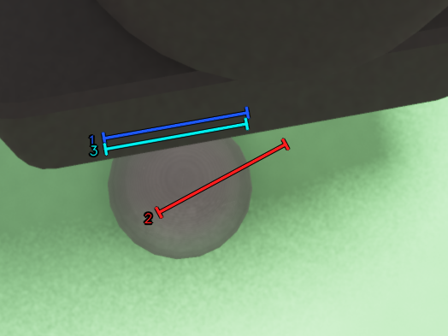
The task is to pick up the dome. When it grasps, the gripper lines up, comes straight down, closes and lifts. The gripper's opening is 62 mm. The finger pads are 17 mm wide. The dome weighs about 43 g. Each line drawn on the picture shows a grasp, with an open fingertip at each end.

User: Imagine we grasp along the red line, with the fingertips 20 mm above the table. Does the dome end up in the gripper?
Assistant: No.
